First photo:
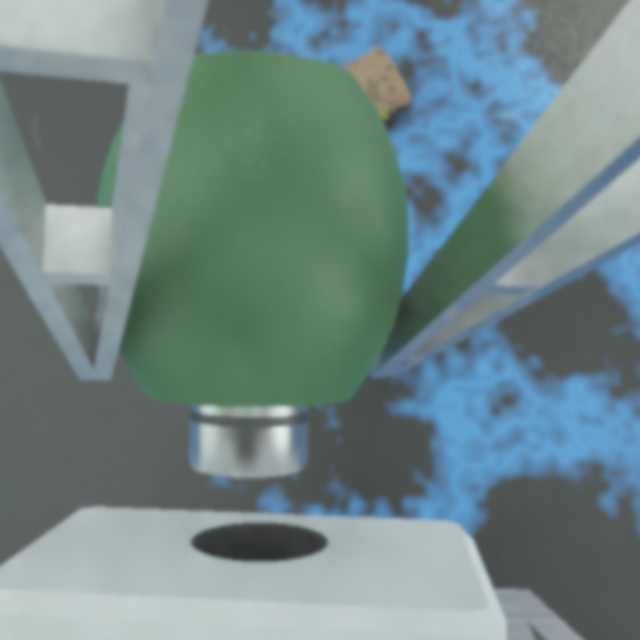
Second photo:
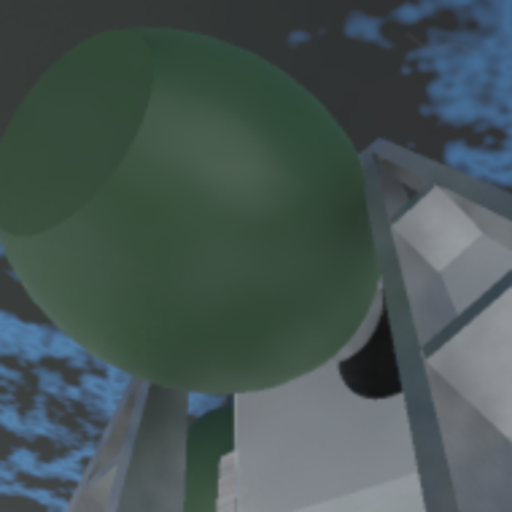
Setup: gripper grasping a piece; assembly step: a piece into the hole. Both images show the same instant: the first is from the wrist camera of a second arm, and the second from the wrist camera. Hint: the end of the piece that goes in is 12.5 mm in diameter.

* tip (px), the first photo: (248, 465)
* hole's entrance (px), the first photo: (259, 540)
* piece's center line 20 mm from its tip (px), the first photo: (253, 277)
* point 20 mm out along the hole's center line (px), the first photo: (264, 349)
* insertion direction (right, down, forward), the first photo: [-0.02, 1.00, -0.05]
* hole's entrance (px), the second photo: (388, 340)
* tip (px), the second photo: (338, 314)
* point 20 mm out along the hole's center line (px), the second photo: (281, 269)
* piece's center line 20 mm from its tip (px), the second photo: (222, 236)
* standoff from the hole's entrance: 7.6 mm
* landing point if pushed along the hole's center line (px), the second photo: (376, 339)
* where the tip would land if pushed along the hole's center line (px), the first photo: (246, 537)
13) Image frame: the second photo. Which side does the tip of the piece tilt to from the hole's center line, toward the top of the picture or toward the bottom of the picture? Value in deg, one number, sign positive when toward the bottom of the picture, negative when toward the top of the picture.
0
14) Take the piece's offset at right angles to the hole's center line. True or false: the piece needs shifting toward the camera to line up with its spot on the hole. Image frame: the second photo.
True
